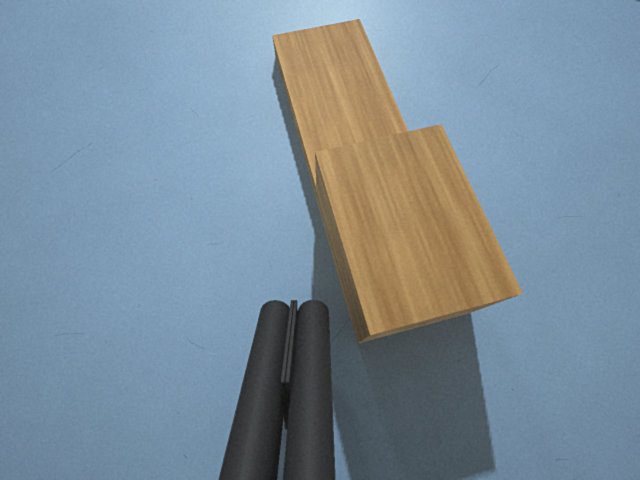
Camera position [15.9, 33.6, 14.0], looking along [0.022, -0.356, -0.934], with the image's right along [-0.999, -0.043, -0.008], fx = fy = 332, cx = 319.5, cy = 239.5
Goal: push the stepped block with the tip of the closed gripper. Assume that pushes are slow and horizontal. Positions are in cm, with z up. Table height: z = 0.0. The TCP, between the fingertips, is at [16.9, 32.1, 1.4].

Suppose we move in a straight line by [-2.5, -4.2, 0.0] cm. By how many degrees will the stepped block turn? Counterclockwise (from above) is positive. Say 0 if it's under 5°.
14

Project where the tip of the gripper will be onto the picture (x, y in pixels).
[361, 219]
